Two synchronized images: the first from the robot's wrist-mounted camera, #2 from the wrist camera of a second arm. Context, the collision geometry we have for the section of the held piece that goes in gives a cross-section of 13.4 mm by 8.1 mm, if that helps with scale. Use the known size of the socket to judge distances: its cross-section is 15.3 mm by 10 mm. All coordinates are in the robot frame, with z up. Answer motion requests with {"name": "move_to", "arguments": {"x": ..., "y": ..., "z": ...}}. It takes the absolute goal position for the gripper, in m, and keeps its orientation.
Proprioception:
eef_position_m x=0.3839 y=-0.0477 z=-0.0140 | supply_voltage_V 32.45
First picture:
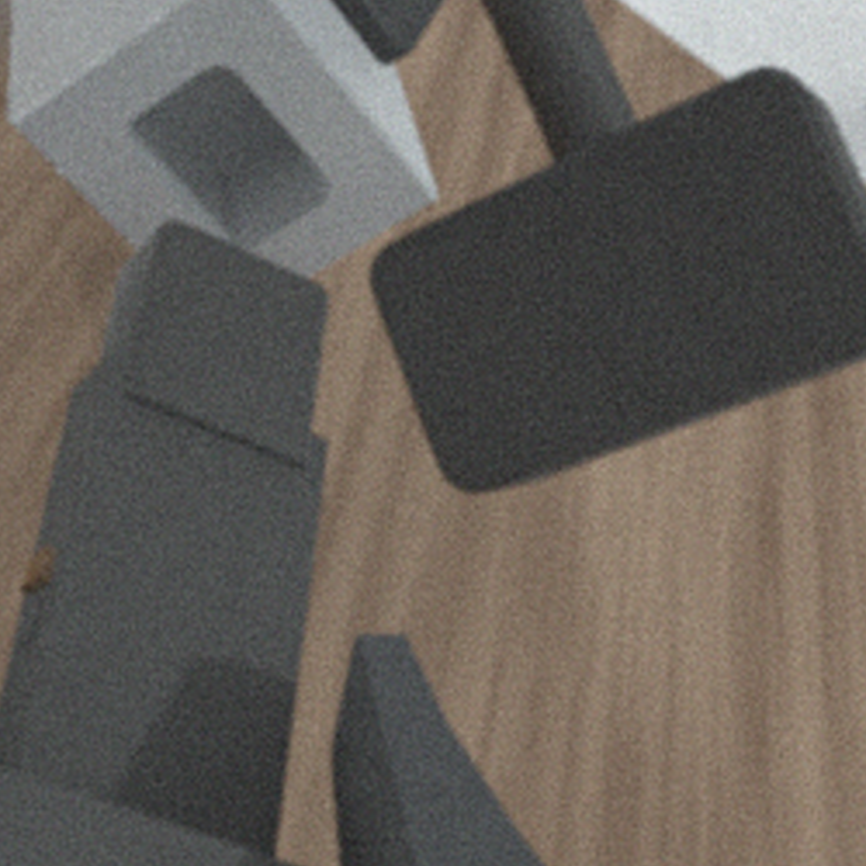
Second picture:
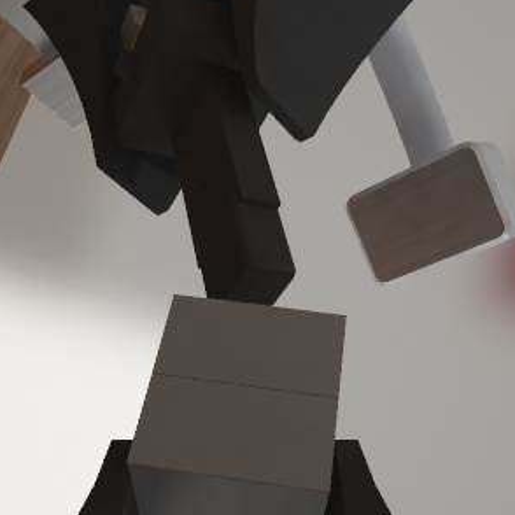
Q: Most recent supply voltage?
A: 32.45 V
